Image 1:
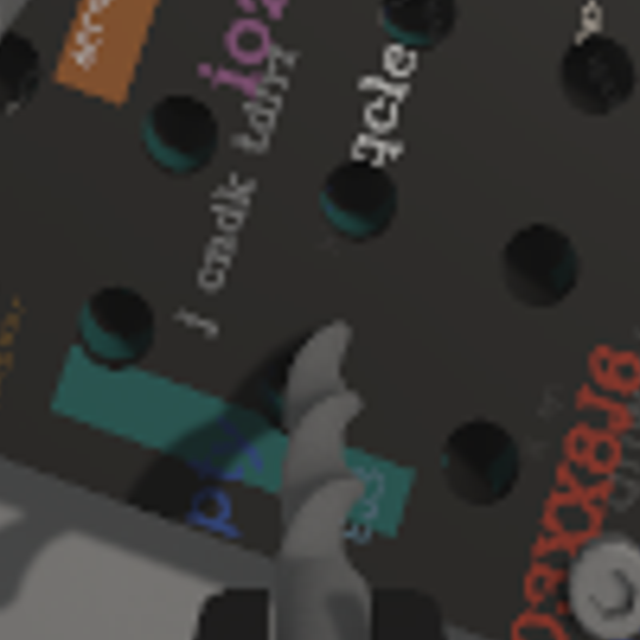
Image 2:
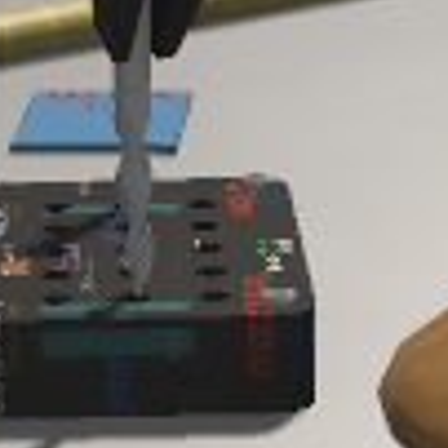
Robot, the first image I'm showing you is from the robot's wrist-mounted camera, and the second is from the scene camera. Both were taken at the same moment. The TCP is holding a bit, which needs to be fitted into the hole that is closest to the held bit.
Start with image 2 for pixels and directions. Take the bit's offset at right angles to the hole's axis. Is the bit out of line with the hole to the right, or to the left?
right
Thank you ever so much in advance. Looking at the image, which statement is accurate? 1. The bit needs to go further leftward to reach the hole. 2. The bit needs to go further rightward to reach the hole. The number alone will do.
1
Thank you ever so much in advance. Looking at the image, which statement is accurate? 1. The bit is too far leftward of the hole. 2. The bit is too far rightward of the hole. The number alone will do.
2
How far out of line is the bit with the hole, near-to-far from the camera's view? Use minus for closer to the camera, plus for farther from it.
+2.8 mm
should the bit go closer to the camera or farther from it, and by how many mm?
closer to the camera, 2.8 mm
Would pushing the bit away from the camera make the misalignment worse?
Yes
